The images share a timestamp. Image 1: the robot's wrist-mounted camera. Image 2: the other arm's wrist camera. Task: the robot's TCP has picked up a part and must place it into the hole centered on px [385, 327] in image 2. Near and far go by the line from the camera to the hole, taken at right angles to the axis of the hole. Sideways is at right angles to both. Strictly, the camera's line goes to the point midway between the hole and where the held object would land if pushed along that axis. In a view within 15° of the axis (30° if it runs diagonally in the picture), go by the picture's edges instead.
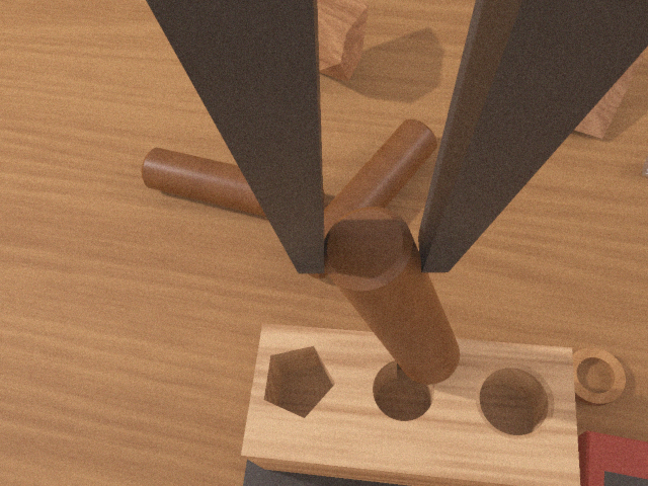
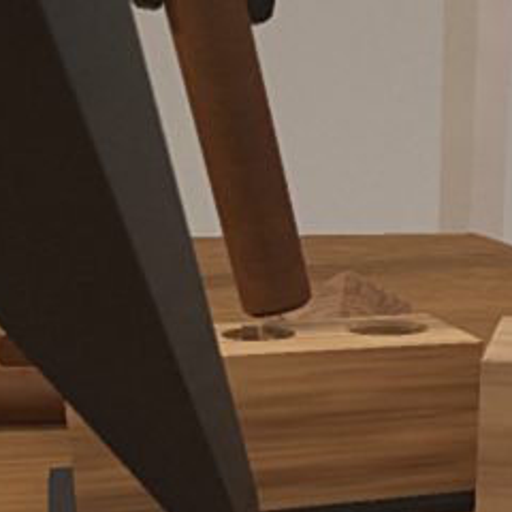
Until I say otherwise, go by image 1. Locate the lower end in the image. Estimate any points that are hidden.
(429,355)

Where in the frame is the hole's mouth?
(514,399)

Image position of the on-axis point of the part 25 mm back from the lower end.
(418,336)

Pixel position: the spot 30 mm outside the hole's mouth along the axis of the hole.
(530,381)

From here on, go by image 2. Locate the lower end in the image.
(278,308)

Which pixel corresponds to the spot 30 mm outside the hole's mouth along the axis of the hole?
(385,233)

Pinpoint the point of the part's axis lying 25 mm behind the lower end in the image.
(260,232)

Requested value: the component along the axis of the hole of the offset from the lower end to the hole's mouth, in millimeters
6

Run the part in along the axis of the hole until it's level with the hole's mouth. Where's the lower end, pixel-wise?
(279,325)

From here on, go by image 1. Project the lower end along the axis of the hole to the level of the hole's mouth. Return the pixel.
(429,359)

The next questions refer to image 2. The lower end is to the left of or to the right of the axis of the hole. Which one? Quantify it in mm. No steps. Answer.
35 mm left

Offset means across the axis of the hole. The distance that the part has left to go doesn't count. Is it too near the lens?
No

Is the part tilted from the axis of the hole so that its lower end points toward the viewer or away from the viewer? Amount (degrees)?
4 degrees away

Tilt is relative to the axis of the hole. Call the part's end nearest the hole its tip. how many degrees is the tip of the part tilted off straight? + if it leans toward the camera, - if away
-4°
